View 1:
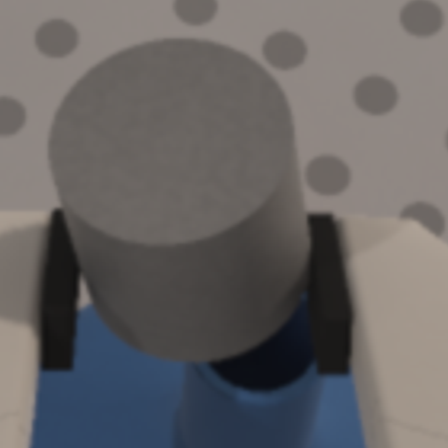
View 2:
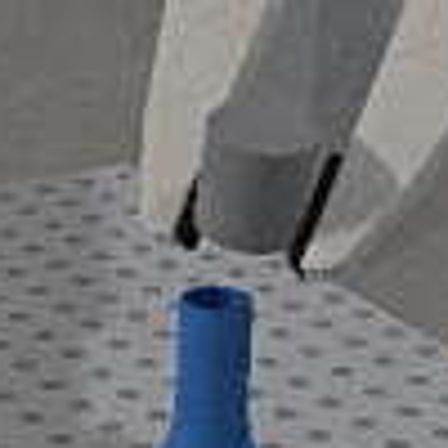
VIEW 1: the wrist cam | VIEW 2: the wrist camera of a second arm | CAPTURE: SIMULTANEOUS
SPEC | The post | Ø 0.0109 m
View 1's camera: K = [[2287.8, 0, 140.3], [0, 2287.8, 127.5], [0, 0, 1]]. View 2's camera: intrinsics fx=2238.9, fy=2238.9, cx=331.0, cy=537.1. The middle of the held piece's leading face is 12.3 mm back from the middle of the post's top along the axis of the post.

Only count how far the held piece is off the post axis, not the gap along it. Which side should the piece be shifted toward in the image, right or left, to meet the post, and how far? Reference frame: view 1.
Right, 5 mm
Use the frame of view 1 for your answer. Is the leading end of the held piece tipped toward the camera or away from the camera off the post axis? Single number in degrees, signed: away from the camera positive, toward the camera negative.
-6
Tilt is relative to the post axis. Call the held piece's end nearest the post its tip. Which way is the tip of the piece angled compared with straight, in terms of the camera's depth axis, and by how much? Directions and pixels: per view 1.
Toward the camera, 6°
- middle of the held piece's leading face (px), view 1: (198, 263)
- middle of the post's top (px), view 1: (259, 335)
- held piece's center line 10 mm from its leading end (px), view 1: (181, 186)
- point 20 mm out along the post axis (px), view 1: (274, 221)
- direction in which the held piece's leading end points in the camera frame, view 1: [0.13, 0.56, 0.82]
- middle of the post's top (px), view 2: (216, 298)
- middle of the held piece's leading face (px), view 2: (249, 226)
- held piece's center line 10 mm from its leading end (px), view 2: (257, 164)
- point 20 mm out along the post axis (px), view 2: (221, 167)
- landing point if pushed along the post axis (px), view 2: (245, 306)
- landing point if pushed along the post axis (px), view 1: (193, 331)
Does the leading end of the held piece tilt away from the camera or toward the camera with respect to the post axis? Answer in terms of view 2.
away
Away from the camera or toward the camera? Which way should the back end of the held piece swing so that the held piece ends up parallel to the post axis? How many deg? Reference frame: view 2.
9° away
